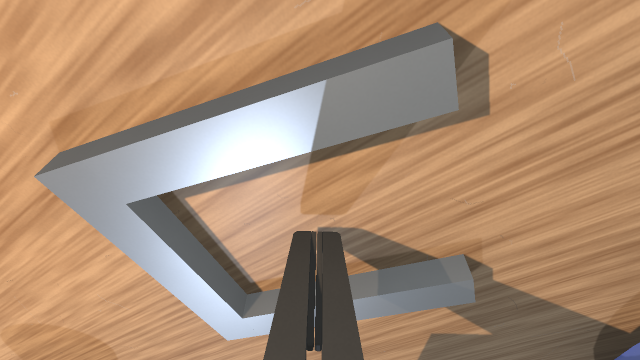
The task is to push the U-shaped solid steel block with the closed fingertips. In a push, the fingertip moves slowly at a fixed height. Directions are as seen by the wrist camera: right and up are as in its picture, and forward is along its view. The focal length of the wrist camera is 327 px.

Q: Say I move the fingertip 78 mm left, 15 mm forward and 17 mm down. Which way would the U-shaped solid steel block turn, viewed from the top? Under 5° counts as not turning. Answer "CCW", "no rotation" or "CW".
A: no rotation
